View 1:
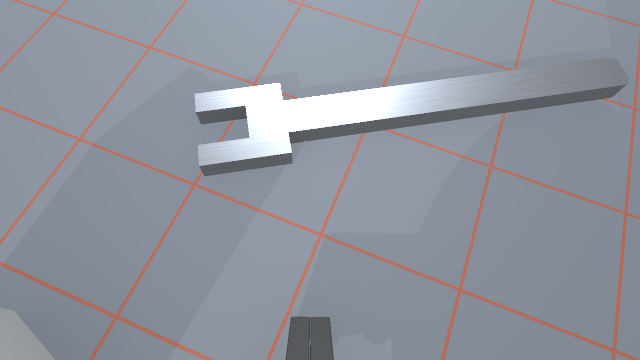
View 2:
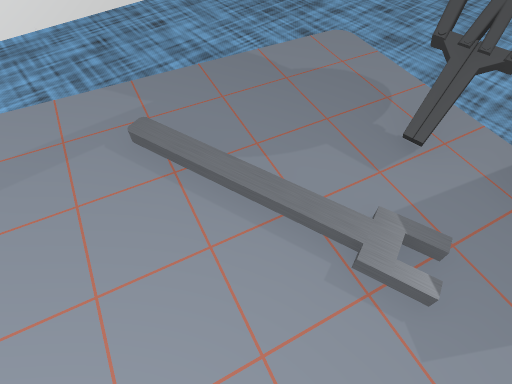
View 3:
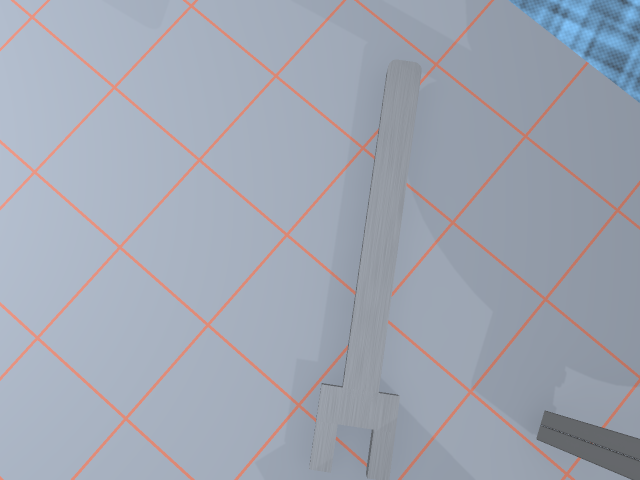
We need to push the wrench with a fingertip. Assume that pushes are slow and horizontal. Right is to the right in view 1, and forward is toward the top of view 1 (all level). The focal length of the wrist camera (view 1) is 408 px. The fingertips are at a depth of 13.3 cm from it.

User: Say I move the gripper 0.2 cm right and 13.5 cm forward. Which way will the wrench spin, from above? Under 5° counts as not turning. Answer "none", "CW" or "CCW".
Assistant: CW

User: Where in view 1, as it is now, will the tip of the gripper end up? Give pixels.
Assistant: [316, 21]

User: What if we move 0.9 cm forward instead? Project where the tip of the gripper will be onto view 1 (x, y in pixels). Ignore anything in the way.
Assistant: [310, 299]

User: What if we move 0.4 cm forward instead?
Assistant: [310, 313]

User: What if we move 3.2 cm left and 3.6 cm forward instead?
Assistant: [222, 222]
